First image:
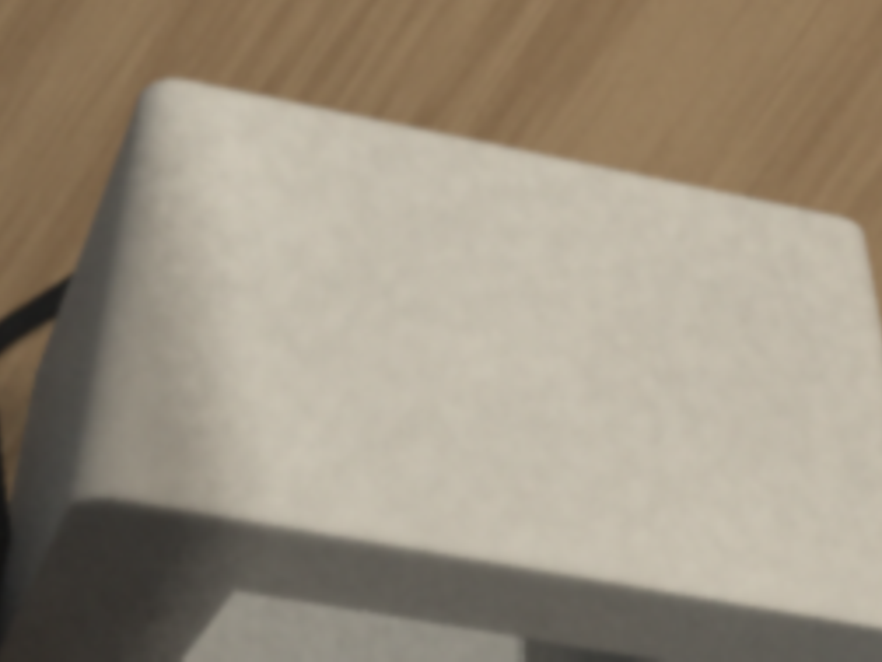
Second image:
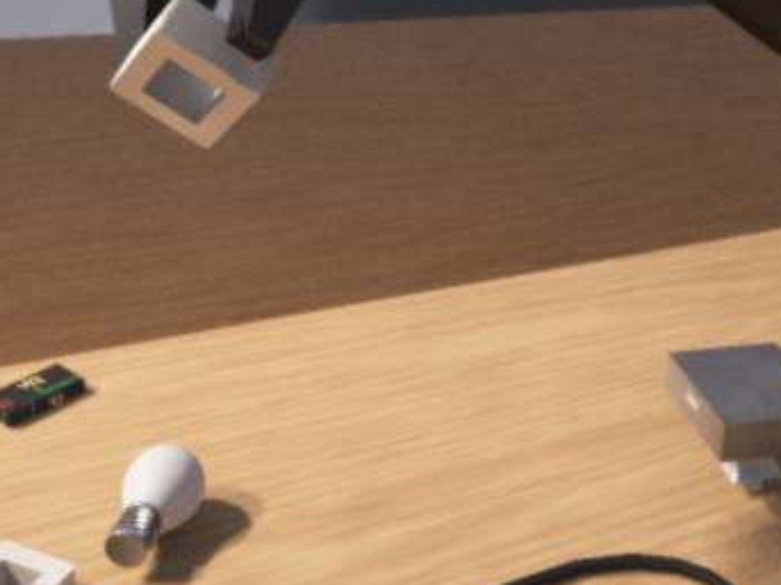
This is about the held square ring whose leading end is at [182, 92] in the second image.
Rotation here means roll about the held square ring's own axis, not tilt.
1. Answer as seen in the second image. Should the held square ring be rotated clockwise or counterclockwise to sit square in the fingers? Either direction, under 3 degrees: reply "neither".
clockwise
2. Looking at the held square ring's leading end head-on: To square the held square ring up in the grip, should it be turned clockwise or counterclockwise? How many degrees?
15 degrees clockwise
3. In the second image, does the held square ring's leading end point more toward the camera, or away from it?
toward
